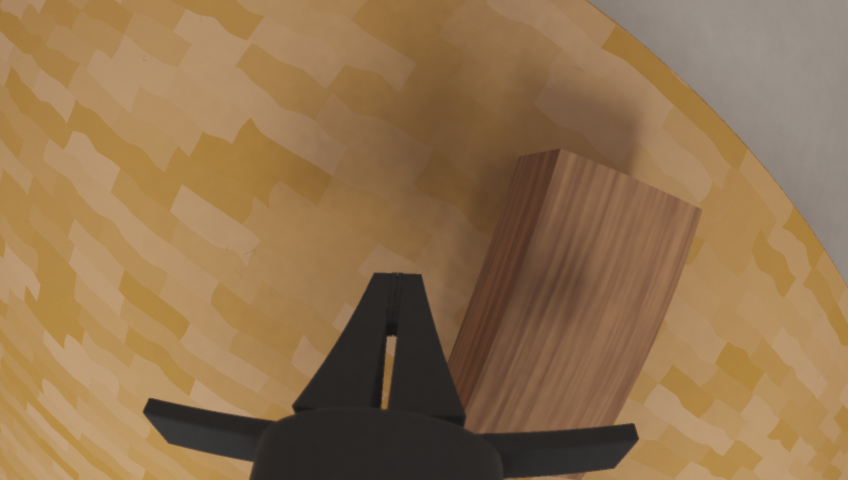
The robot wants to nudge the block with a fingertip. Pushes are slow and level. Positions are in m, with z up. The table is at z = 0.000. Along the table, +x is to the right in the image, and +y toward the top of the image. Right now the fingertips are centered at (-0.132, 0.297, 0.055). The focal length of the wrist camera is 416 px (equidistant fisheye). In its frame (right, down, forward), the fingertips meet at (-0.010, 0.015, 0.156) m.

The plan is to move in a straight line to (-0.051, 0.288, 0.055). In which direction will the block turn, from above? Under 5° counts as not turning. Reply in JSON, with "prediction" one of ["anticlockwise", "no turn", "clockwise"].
{"prediction": "clockwise"}

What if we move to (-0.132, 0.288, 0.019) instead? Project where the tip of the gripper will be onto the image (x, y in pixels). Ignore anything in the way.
(403, 279)

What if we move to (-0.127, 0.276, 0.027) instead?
(415, 308)
